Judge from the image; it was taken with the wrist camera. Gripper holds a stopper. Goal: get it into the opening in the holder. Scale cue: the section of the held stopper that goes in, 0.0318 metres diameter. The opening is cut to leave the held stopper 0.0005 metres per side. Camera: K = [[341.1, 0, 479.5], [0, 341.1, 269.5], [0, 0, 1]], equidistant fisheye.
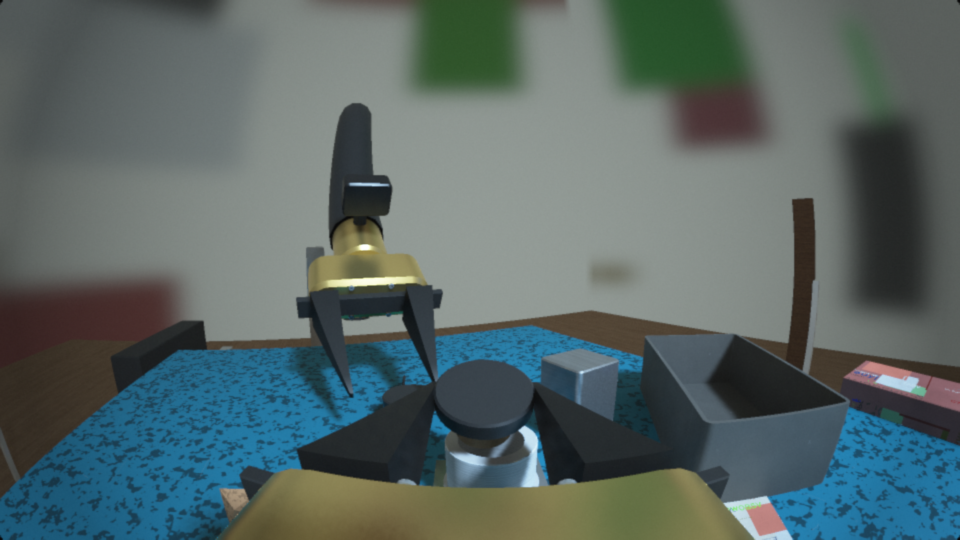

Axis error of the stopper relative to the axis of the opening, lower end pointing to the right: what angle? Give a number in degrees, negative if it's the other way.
-2
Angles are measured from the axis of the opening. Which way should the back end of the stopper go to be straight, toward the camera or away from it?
Away from the camera, by 20°.
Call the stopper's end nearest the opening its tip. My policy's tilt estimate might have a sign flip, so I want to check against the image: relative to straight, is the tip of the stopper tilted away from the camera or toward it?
The tip is tilted away from the camera.
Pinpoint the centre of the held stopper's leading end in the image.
(483, 426)
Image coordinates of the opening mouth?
(491, 439)
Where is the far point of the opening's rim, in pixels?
(490, 424)
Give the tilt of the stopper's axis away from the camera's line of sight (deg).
41 degrees
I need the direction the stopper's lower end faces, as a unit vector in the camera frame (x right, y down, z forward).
[-0.01, 0.92, 0.38]
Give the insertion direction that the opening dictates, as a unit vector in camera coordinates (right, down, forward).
[0.01, 1.00, 0.04]
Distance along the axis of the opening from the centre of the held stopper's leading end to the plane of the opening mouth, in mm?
7.4 mm
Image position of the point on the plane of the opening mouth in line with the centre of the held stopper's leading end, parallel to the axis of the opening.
(483, 439)
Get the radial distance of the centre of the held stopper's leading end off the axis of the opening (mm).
3.7 mm
